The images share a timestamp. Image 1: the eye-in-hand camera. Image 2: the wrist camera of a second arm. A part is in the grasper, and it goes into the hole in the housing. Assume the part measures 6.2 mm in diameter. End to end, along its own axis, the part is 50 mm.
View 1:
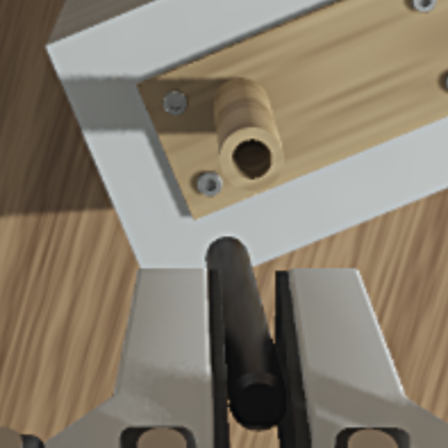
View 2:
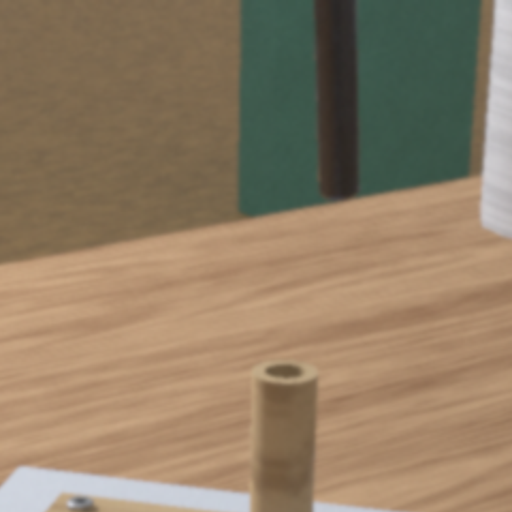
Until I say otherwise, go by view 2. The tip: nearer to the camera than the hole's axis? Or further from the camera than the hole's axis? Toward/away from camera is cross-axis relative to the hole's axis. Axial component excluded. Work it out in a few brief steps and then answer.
View 2: tip at (339, 196), hole at (285, 371)
View 1: tip at (226, 256), hole at (251, 159)
Let g be the gap along the axis, d the offset away from view 2's camera, and s the offset to the right in view 2
s ≈ 7.3 mm
In view 2 it looks 26.0 mm out along the axis: 0.94 g + 0.35 d = 26.0
In view 1 it looks 12.3 mm out along the axis: 0.3 g + 0.88 d + 0.38 s = 12.3
Solving: g = 27.1 mm, d = 1.6 mm
Answer: Further

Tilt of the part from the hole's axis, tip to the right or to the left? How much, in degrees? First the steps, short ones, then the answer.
Tip at (339, 196)
20 mm back along its center line: (336, 61)
If it were straight, that would be at (344, 60)
The difference has a component of 8.3 px to the left
At about 6.95 px/mm, that's 8.3 / 6.95 = 1.2 mm
Its back end leans asin(1.2 / 20) = 3° that way, so its tip points to the right
Answer: 3° right

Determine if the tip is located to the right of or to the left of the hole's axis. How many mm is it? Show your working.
Tip at (339, 196), hole at (285, 371)
Gap along the axis ≈ 27.2 mm
Pushed straight in, it lands at (332, 369)
Its miss has a component of 47.3 px to the right
Scale that way ≈ 6.44 px/mm
Offset = 47.3 / 6.44 = 7.3 mm
Answer: 7.3 mm right
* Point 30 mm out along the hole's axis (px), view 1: (265, 224)
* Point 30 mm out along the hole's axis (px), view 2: (290, 179)
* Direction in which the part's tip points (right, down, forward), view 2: [0.05, 0.89, 0.45]
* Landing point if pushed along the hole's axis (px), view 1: (219, 193)

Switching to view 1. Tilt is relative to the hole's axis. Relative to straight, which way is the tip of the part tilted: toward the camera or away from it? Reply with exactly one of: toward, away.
away
